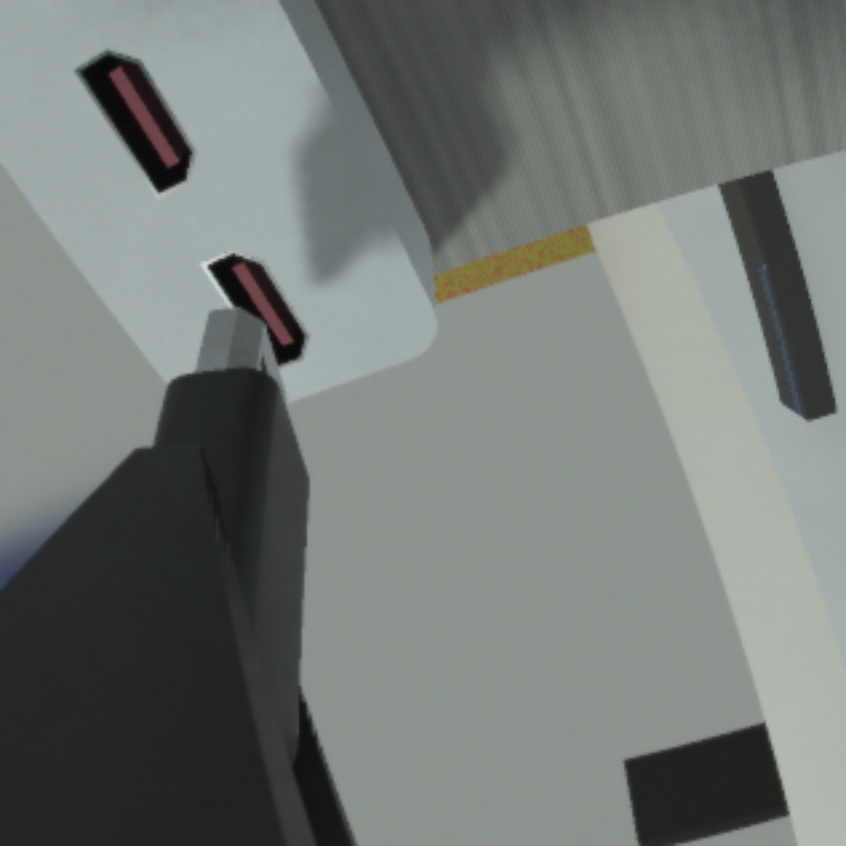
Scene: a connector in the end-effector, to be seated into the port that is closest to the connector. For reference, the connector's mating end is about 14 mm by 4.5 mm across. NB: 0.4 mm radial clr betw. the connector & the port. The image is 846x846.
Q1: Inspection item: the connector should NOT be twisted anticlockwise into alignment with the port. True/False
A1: False
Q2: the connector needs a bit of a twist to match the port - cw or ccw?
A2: ccw
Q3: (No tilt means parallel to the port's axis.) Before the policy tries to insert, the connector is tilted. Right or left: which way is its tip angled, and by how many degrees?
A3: Left, 2.2 degrees
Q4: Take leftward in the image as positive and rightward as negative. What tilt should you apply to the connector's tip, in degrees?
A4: -2.2°
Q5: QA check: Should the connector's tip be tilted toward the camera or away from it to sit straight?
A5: The tip should be tilted 6.0° away from the camera.
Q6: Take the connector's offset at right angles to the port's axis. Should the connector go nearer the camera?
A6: No
